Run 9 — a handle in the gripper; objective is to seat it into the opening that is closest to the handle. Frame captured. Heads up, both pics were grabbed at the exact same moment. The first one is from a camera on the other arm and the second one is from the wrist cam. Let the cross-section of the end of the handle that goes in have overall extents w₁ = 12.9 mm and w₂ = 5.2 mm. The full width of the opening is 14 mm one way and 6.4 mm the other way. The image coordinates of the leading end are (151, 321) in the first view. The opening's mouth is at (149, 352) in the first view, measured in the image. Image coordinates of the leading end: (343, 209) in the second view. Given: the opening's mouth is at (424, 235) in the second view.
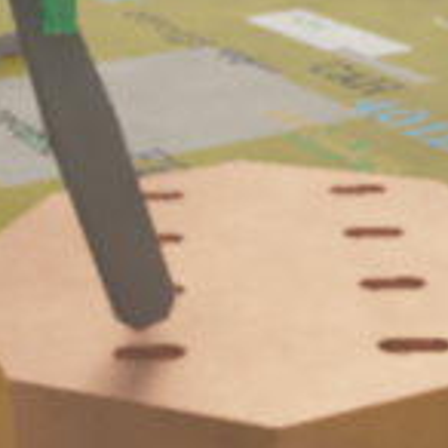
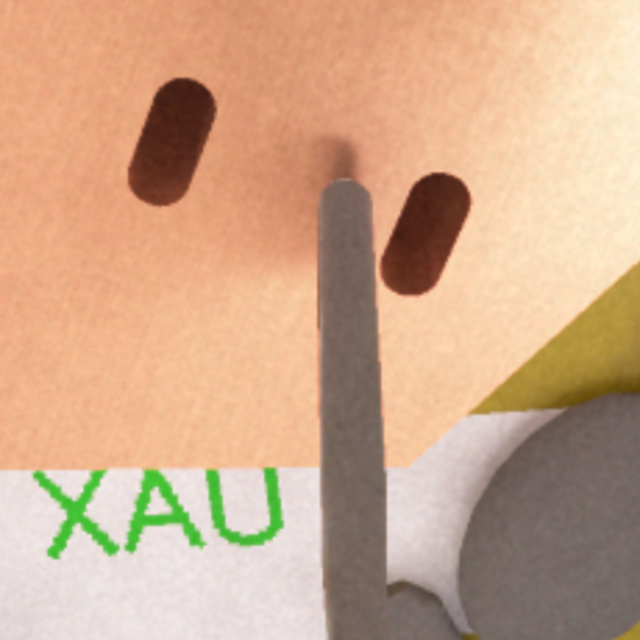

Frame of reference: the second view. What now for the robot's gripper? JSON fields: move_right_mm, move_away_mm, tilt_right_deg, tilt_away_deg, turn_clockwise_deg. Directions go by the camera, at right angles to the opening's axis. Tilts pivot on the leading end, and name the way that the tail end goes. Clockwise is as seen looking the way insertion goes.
{"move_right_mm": 8.1, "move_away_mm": 3.5, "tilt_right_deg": -2, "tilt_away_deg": -16, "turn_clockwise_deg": 20}
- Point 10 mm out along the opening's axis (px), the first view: (147, 303)
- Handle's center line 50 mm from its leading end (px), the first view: (68, 87)
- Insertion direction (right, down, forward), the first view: [0.05, 0.91, 0.42]
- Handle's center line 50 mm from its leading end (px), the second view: (355, 586)
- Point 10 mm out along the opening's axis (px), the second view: (426, 274)
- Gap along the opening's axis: 0.002 m
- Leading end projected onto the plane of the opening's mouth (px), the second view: (343, 202)
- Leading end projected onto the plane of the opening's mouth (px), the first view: (152, 330)
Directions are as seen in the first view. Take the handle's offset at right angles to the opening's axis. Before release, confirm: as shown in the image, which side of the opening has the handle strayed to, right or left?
Right
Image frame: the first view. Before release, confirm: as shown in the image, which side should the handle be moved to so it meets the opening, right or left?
Left
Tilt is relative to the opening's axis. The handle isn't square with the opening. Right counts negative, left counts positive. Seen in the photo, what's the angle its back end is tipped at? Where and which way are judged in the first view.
14.4°
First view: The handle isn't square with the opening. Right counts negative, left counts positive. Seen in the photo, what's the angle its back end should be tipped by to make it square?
-14.4°
